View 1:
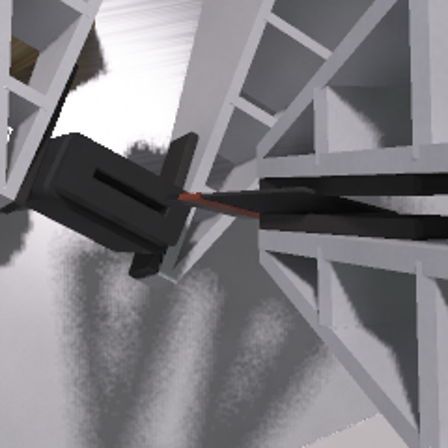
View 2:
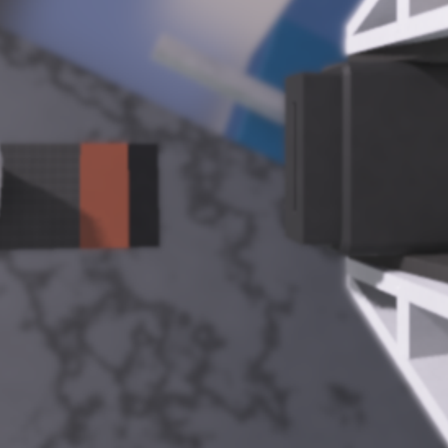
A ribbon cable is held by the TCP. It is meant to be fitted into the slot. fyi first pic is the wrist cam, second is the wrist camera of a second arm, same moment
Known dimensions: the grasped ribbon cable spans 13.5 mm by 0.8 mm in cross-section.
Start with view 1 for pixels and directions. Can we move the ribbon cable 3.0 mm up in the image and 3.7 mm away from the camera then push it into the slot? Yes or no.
No. That move goes the wrong way. Roll the ribbon cable 14° clockwise, as seen from its rear end. Shift the ribbon cable 3.0 mm up in the image and 3.7 mm towards the camera. Then slide it straight in.

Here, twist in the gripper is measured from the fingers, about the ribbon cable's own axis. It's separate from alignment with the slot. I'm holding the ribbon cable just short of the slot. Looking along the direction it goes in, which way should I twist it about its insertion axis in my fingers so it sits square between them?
Counterclockwise

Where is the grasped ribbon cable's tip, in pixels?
x=206, y=207

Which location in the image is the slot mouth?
x=131, y=192

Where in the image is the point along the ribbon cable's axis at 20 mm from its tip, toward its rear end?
x=284, y=204

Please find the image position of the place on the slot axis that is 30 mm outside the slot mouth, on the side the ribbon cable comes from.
x=226, y=184

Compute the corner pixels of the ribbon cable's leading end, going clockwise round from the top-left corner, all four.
x=166, y=194, x=245, y=214, x=244, y=219, x=165, y=200

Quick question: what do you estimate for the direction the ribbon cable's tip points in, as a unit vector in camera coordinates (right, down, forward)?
[-0.39, 0.06, 0.92]

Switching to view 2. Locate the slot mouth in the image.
x=293, y=157

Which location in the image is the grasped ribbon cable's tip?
x=159, y=194

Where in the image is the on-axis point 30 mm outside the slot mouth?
x=61, y=158

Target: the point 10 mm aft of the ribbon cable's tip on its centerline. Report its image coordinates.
x=80, y=195

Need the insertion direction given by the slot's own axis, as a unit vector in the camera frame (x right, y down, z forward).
[0.98, 0.00, 0.18]

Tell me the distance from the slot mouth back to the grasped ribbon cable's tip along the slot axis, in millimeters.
17.6

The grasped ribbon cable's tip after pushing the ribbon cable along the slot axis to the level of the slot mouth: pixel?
x=291, y=193

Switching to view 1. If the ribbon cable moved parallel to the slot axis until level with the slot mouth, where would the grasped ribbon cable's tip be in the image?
x=153, y=209
